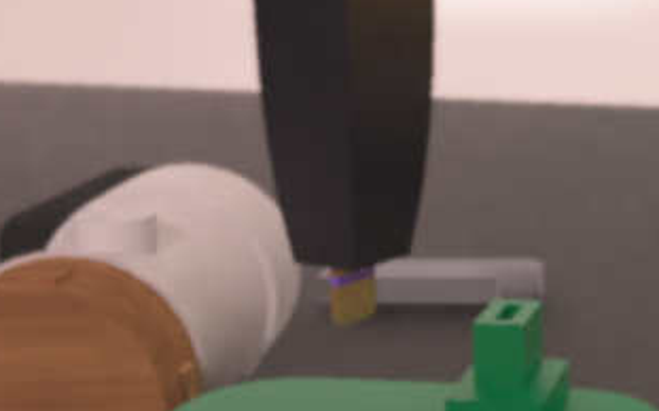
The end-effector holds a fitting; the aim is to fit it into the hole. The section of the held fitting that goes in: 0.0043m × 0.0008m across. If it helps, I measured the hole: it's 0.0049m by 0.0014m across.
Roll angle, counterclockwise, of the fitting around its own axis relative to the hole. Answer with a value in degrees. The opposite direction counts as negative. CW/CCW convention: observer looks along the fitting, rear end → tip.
-24
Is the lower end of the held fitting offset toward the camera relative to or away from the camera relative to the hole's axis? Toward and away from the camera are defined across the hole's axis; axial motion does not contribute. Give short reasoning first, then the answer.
Tip at (354, 320), hole at (508, 311)
Gap along the axis ≈ 1.6 mm
Pushed straight in, it lands at (354, 340)
Its miss has a component of 22.0 px toward the camera
Scale that way ≈ 3.33 px/mm
Offset = 22.0 / 3.33 = 6.6 mm
=> Toward
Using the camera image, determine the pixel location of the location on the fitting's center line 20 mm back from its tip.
(347, 69)
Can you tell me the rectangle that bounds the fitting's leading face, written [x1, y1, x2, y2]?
[336, 314, 372, 325]
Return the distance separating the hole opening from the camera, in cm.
11.8 cm
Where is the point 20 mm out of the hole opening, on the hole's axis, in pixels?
(506, 80)
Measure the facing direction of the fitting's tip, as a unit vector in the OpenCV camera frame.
[0.01, 1.00, 0.10]
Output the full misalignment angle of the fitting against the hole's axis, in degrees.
0 degrees
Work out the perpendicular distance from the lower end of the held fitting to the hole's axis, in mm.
14.2 mm
